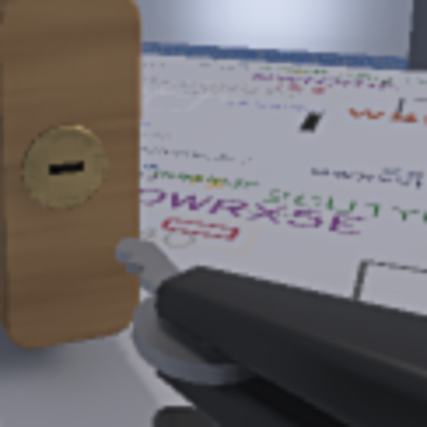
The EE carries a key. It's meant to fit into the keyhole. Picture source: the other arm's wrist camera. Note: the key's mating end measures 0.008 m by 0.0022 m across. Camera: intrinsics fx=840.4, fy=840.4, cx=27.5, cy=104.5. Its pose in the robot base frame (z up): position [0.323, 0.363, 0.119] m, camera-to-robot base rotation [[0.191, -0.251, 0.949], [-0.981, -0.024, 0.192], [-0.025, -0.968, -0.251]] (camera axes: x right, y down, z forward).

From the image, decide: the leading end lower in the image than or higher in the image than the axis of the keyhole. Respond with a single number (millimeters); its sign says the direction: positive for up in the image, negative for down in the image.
-4.1
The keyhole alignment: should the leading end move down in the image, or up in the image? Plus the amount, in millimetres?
Up, 4.1 mm
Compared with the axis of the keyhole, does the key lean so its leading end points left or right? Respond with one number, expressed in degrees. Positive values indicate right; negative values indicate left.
0.6
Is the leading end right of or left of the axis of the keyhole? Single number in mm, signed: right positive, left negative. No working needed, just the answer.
1.1
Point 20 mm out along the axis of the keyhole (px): x=96, y=198
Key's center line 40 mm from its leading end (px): x=230, y=363
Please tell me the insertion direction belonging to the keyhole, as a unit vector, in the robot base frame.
[0.89, 0.45, 0.00]
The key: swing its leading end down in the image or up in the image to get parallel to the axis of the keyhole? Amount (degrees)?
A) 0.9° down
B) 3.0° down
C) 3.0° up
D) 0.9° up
B
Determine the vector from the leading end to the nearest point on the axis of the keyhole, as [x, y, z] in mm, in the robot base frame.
[-0.4, 0.8, 4.1]
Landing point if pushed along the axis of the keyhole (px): x=70, y=185
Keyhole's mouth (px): x=66, y=168
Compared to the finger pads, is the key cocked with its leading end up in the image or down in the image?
Up
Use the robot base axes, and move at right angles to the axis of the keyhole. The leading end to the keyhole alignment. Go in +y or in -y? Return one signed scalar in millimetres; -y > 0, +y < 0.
-0.8
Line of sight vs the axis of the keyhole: 26.0°
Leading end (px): x=128, y=243
